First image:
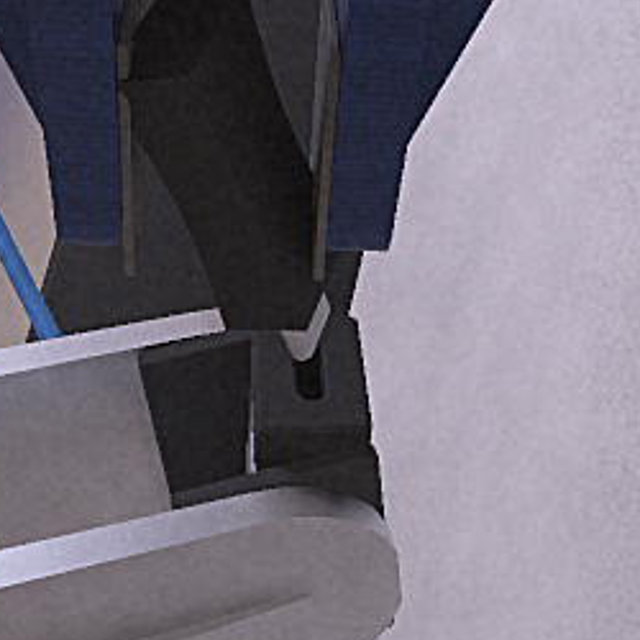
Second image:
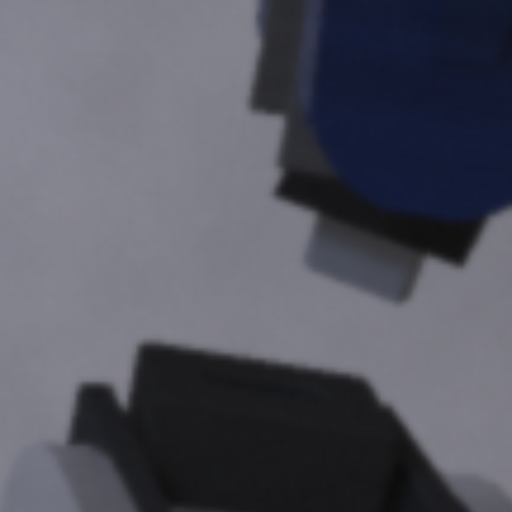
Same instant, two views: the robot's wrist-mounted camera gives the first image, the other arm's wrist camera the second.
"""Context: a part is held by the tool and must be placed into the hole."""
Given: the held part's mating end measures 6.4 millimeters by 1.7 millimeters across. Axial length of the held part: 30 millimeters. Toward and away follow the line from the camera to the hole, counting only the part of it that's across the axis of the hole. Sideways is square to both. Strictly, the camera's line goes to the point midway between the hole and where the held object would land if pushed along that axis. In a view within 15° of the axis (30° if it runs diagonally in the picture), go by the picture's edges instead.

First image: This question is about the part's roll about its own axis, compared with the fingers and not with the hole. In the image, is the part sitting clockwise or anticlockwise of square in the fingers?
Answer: clockwise
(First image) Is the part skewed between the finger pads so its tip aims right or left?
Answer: Right
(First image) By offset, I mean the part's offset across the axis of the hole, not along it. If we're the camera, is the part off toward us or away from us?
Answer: toward us
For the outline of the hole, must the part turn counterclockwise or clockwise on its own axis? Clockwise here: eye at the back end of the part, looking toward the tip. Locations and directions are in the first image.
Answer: Counterclockwise
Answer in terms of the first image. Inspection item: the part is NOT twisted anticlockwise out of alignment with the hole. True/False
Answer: True
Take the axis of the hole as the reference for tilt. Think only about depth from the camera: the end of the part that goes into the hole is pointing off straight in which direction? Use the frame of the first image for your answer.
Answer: Away from the camera
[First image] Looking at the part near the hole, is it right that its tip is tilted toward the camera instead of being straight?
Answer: No
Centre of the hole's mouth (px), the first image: [310, 368]
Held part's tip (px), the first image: [312, 332]
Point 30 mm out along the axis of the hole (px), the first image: [332, 77]
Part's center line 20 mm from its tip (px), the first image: [226, 146]
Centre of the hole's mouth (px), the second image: [264, 383]
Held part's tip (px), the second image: [355, 279]
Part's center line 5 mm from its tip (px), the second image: [377, 215]
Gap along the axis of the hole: 7.7 mm
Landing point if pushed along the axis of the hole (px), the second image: [329, 397]
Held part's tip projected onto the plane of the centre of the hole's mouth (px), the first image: [307, 399]
